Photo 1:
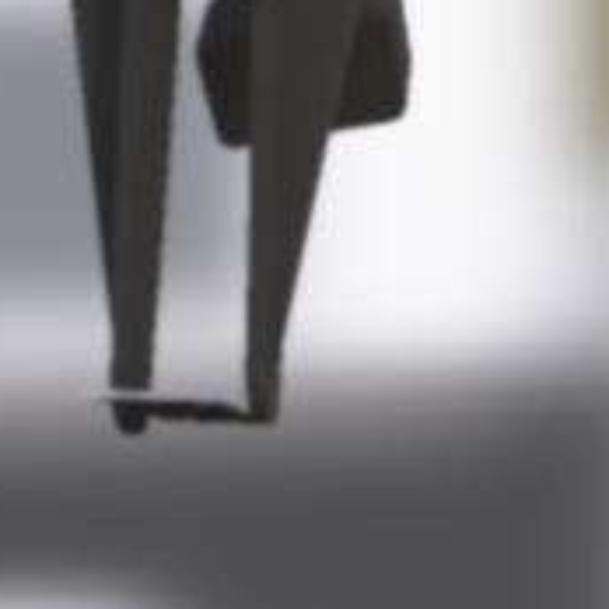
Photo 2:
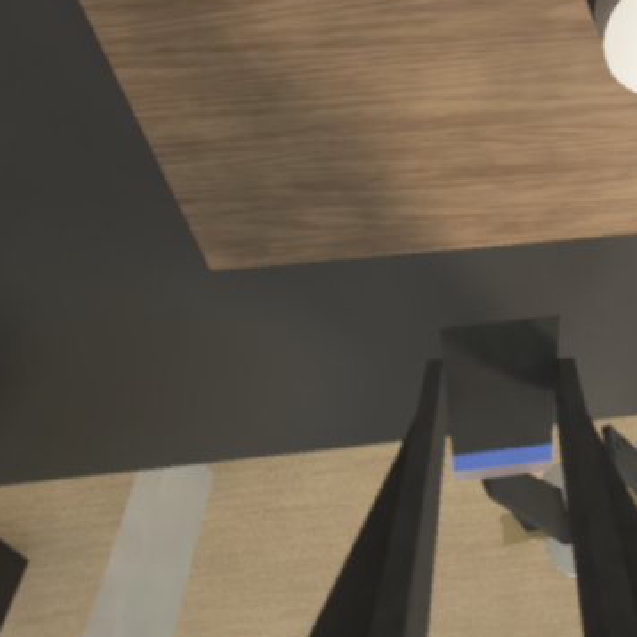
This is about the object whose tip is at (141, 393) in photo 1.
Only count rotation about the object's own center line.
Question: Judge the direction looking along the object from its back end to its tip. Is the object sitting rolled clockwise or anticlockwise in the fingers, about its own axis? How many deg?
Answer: 7° anticlockwise
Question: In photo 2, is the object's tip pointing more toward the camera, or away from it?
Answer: Away
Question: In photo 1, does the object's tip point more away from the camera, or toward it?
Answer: Toward
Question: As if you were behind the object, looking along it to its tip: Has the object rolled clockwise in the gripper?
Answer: No
